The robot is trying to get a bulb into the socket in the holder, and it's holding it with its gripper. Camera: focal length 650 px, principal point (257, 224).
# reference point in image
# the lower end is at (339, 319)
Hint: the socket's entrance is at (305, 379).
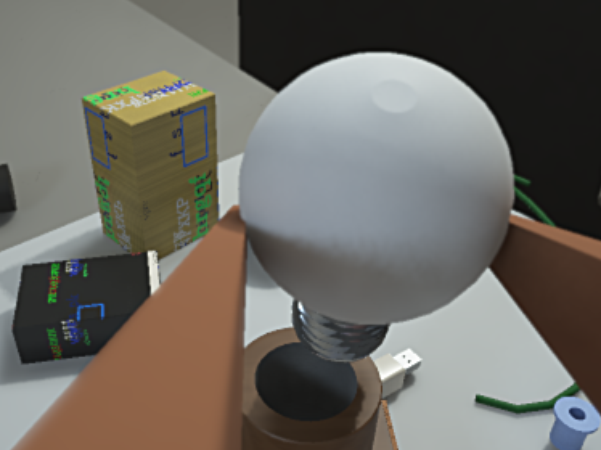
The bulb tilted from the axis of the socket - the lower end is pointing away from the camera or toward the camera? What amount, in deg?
Away, 21°
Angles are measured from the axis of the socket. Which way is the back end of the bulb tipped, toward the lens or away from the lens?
Toward the lens
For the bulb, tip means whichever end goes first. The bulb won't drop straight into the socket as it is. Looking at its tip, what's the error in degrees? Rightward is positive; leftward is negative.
-3°
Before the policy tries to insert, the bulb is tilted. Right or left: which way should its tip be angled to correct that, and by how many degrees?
Right, 3 degrees
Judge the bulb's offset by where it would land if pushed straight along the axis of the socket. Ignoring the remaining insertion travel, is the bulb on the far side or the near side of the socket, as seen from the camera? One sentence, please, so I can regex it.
It is on the far side.
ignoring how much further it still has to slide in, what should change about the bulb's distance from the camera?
make it closer
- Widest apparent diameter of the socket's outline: 103 px
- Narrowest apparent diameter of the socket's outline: 79 px
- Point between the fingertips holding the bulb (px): (355, 219)
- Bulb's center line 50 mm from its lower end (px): (366, 210)
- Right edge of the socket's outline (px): (357, 385)
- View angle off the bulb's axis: 26°
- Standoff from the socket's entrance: 13.8 mm
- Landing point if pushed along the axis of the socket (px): (335, 355)
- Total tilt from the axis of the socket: 21°
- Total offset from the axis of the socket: 12.1 mm
